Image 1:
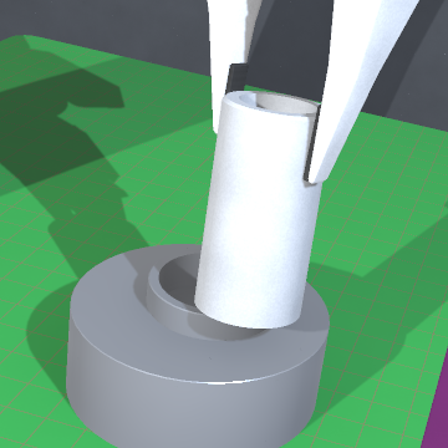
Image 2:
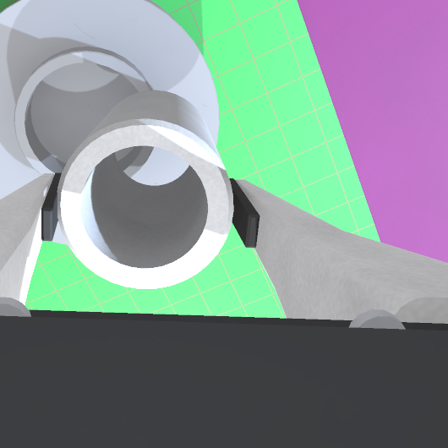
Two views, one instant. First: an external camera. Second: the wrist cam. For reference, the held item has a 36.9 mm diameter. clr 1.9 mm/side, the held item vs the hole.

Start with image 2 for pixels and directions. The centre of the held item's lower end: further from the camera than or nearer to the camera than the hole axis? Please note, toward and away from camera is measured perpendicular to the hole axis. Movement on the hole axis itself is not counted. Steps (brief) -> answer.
Image 2: leading end at (154,146), hole at (86,124)
Image 1: leading end at (247,305), hole at (215,280)
Let g be the gap along the axis, d the offset away from image 2's camera, and s the offset to the right in image 2
s ≈ 22.4 mm
In image 2 it looks 2.3 mm out along the axis: 0.27 g + 0.94 d - 0.21 s = 2.3
In image 1 it looks -7.5 mm out along the axis: 0.86 g - 0.37 d - 0.34 s = -7.5
Solving: g = 3.0 mm, d = 6.6 mm
Answer: Further
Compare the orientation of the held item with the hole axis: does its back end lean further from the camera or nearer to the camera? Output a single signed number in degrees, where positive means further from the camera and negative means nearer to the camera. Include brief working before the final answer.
If it were straight, the held item would be seen about 18° from end-on
It's seen about 10° from end-on
Its back end leans 18 - 10 = 8° nearer to the camera, so its leading end points further from the camera
Answer: -8
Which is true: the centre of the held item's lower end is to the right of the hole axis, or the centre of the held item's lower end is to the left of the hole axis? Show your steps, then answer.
Leading end at (154,146), hole at (86,124)
Gap along the axis ≈ 3.0 mm
Pushed straight in, it lands at (153,144)
Its miss has a component of 67.4 px to the right
Scale that way ≈ 3.0 px/mm
Offset = 67.4 / 3.0 = 22.5 mm
Answer: Right
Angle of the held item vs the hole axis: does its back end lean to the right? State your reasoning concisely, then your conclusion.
Leading end at (154,146)
50 mm back along its center line: (147,183)
If it were straight, that would be at (165,208)
The difference has a component of 18.1 px to the left
At about 4.07 px/mm, that's 18.1 / 4.07 = 4.4 mm
Its back end leans asin(4.4 / 50) = 5° that way, so its leading end points to the right
Answer: No
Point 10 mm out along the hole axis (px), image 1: (218,256)
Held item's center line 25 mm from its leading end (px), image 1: (258,238)
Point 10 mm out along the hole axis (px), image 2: (84,133)
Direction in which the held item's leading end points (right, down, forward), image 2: [0.10, -0.26, 0.96]
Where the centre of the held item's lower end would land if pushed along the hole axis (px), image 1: (246,313)
